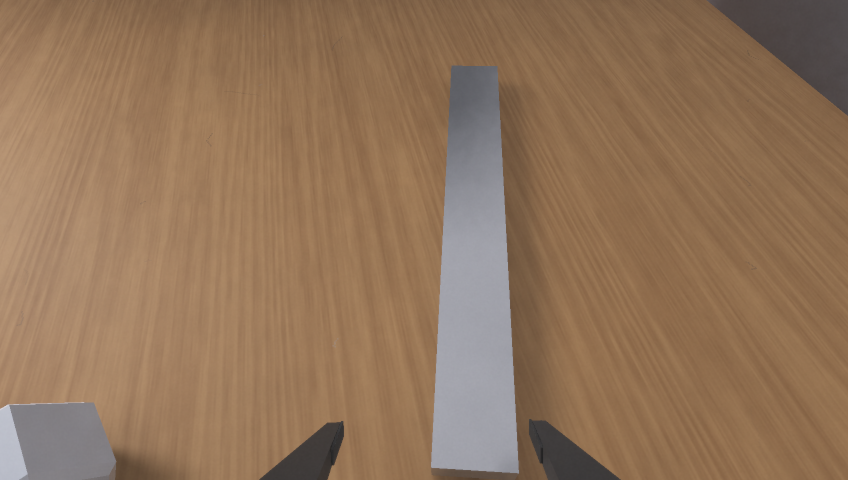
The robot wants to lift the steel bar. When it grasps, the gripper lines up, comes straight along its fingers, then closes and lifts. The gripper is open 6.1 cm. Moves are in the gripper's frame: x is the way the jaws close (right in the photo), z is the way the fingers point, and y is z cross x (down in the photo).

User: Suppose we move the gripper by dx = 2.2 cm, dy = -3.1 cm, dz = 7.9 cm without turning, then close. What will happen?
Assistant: It swings in the fingers, since they grip too far from its center of mass.

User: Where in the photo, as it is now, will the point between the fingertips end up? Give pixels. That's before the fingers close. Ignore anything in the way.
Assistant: [478, 281]

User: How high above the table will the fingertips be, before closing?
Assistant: 0.9 cm
